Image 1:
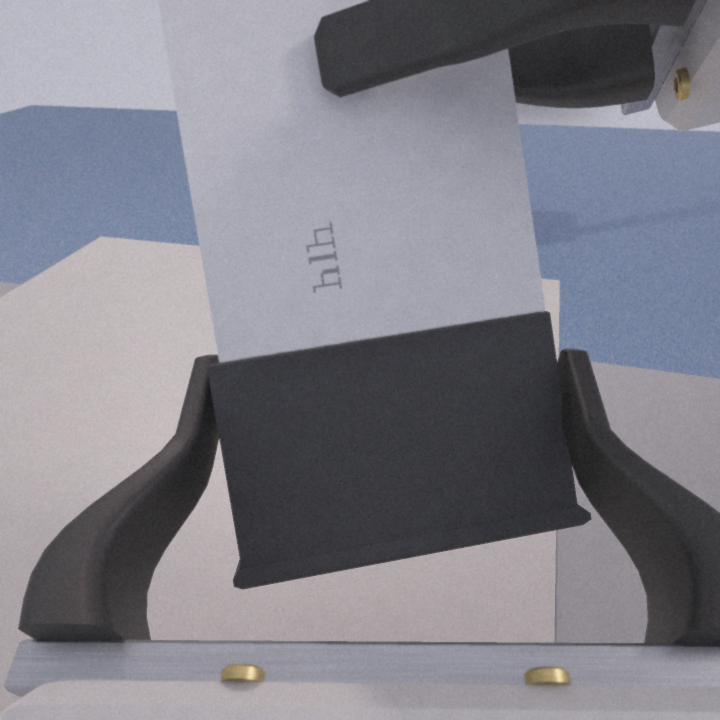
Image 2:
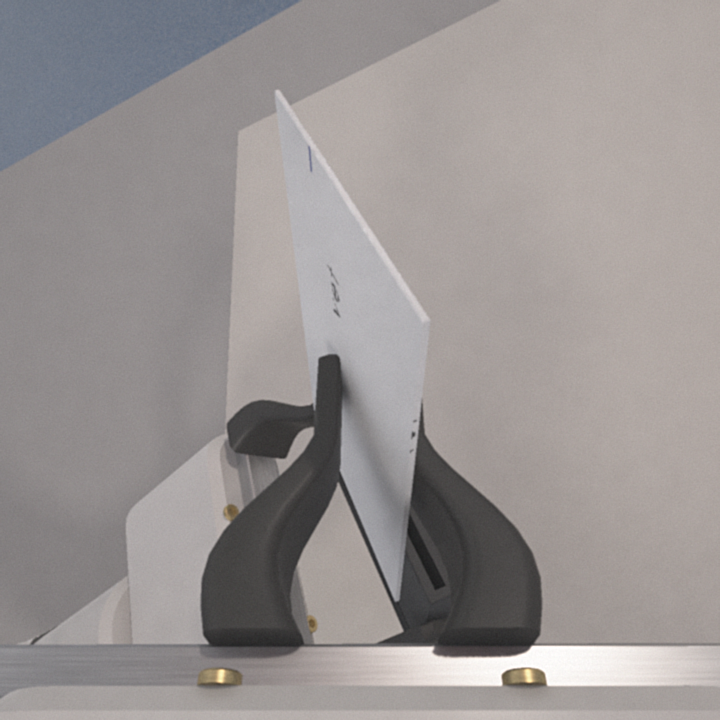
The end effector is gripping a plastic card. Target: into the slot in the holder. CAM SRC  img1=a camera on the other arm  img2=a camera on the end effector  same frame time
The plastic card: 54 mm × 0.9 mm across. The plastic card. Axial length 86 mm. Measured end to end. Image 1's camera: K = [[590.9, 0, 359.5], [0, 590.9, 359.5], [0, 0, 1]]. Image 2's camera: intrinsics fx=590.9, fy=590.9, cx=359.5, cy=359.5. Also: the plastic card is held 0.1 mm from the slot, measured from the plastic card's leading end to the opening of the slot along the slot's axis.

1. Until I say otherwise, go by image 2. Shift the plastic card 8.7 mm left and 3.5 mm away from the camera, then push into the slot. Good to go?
No. That move goes the wrong way. Move the plastic card 8.7 mm right and 3.5 mm away from the camera. Then push it straight in.
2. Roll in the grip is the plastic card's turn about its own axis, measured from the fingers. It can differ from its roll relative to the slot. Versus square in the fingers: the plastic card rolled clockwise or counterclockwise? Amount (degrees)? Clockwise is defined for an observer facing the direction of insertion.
counterclockwise, 22 degrees
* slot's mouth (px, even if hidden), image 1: (379, 337)
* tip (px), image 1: (384, 336)
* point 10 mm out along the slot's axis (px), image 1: (370, 281)
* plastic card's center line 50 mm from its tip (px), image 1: (336, 26)
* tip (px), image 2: (351, 493)
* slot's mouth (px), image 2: (387, 481)
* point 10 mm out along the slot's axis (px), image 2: (388, 460)
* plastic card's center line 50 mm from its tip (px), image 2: (344, 359)
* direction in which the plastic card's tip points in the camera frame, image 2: [0.01, 0.64, 0.77]
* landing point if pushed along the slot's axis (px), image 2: (351, 494)
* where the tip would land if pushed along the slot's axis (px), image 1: (384, 337)
